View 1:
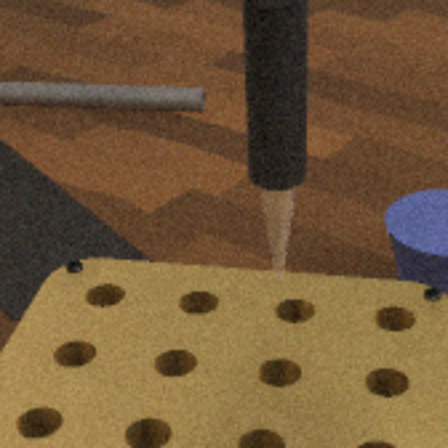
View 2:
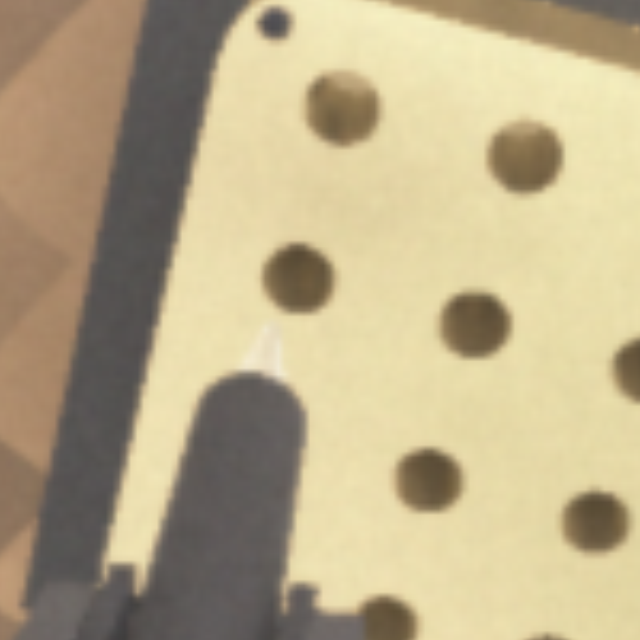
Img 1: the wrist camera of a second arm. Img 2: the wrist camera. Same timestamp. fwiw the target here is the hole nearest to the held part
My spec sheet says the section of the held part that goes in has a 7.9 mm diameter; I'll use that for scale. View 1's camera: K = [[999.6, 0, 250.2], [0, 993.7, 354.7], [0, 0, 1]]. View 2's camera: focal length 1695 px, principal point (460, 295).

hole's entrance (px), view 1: (295, 310)
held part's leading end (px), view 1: (279, 278)
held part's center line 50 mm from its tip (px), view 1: (276, 69)
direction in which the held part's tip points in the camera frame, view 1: [0.03, 0.76, 0.65]
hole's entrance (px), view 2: (298, 279)
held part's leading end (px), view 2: (271, 327)
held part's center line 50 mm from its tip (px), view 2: (226, 532)
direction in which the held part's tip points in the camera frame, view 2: [-0.02, -0.36, 0.93]
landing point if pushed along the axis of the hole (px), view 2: (278, 304)
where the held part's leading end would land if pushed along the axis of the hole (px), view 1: (279, 305)

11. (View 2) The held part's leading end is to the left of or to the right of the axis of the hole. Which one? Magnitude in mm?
left, 1.5 mm

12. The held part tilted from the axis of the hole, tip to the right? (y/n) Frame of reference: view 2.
no

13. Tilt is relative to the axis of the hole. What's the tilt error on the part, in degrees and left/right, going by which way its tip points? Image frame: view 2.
2° left

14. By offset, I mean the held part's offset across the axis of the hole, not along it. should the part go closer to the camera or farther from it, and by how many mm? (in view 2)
closer to the camera, 3.9 mm

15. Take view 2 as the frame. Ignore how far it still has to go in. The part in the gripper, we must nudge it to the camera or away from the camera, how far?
To the camera, 3.9 mm.

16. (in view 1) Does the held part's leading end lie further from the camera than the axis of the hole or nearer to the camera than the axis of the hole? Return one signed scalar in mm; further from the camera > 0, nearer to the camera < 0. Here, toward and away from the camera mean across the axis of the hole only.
2.2

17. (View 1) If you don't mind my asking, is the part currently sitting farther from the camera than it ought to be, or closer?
farther
